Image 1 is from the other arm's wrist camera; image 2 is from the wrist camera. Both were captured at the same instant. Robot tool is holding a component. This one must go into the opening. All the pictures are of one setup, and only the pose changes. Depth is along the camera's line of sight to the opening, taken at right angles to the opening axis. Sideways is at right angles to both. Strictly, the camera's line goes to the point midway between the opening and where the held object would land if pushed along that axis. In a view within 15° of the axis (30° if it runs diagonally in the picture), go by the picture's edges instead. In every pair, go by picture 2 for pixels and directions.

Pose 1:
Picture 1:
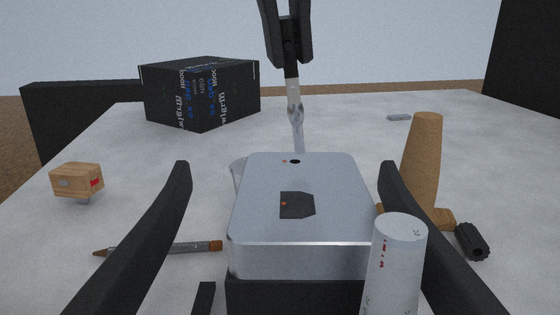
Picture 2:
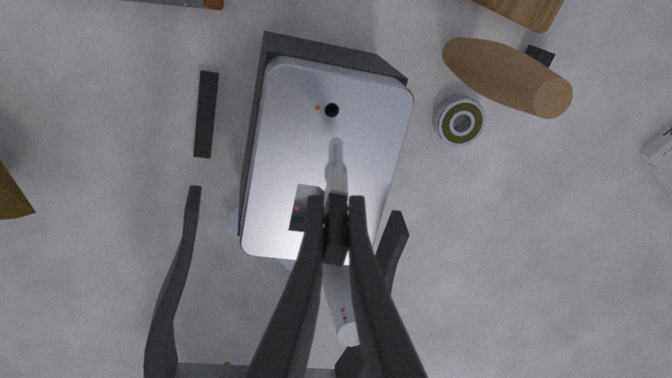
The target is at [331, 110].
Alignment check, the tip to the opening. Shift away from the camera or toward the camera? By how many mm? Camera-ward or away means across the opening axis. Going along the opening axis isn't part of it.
Toward, 9.4 mm
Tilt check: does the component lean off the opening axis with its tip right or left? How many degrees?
Right, 11°
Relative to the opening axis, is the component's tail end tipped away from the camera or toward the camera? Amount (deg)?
Away, 4°

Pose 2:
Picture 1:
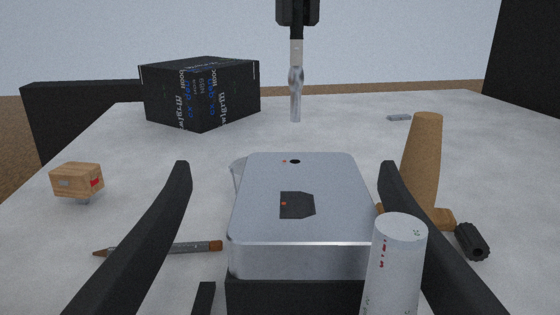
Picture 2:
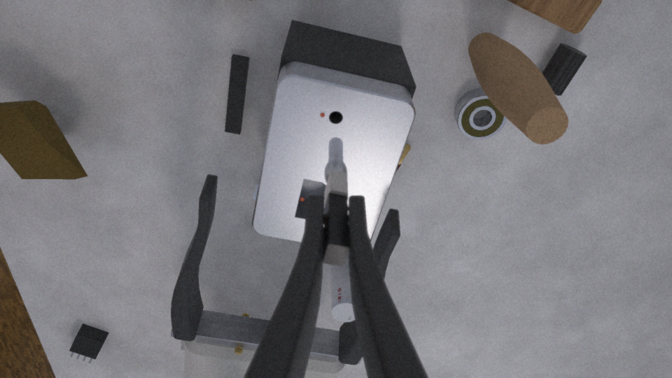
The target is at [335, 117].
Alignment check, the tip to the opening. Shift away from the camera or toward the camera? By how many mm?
0.0 mm
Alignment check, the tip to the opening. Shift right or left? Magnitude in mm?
0.0 mm
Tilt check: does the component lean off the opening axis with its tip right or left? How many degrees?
0°
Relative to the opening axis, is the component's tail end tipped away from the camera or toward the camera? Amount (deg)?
0°

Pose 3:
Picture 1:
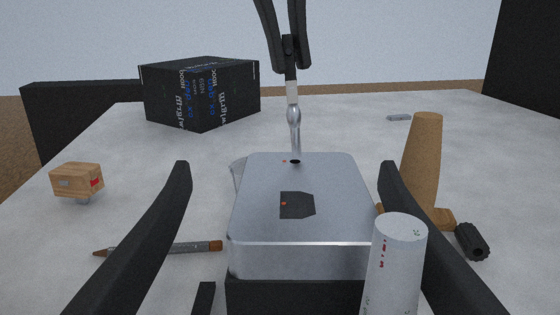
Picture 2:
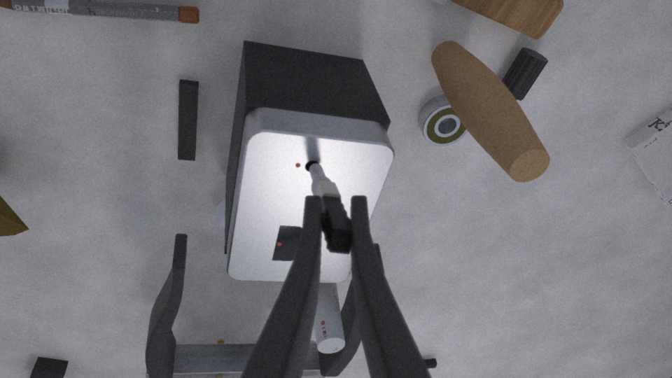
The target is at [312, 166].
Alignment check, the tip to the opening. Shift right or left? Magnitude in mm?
Left, 1.2 mm
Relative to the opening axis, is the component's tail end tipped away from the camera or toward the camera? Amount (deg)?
Toward, 20°

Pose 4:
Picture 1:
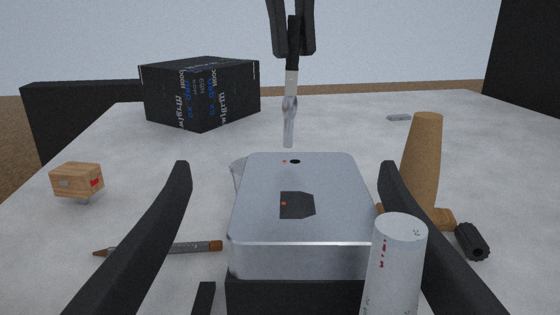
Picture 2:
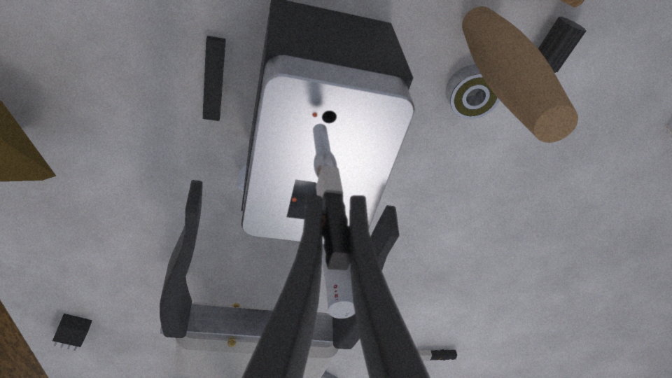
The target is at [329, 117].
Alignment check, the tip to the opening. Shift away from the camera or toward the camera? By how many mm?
Away, 0.6 mm
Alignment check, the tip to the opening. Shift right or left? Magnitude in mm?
Right, 4.1 mm
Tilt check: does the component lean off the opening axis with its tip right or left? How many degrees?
Left, 2°
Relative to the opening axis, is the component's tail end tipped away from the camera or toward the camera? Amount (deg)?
Away, 1°

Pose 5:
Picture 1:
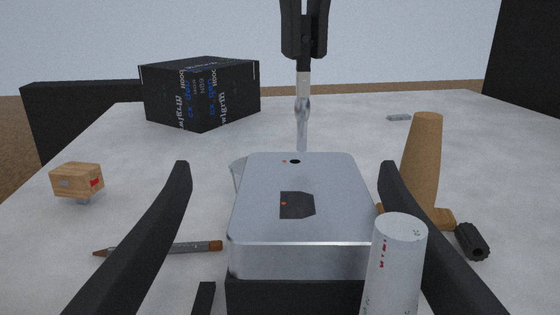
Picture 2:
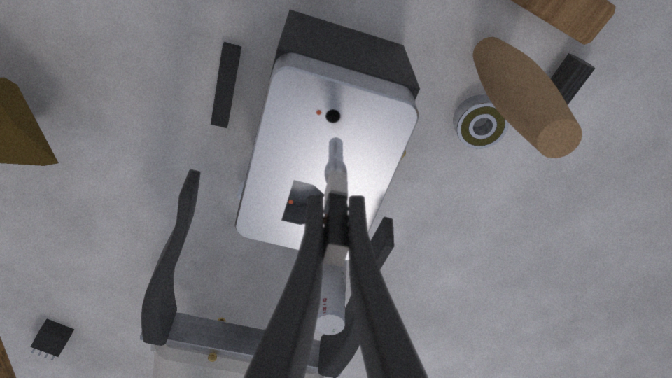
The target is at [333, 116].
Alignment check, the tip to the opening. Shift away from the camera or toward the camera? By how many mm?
Toward, 7.0 mm
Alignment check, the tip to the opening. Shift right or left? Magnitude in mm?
Left, 1.2 mm
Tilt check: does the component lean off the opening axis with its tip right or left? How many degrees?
0°
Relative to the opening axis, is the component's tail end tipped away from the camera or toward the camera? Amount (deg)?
0°

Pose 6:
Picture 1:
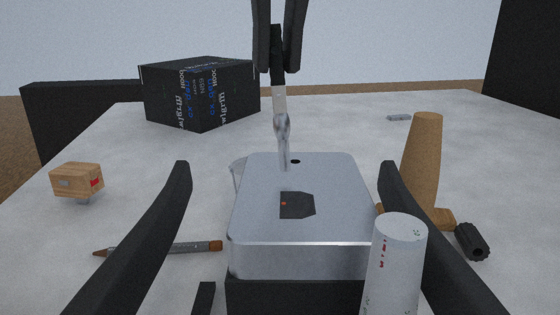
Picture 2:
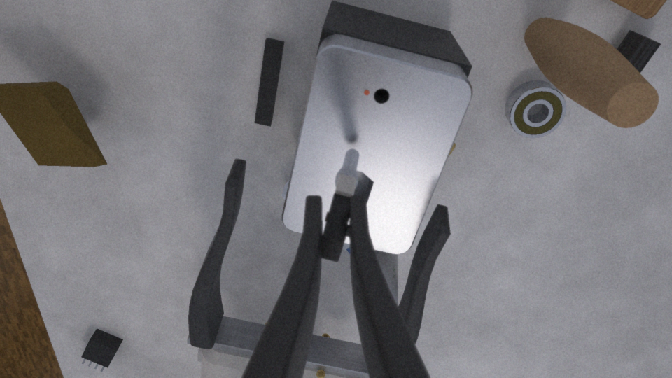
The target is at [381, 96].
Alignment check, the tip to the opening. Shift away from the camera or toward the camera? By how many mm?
Toward, 21.6 mm
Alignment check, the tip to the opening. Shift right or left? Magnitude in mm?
Right, 11.1 mm
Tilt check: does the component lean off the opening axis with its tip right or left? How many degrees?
Right, 4°
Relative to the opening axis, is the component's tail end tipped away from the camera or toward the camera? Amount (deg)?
Toward, 3°
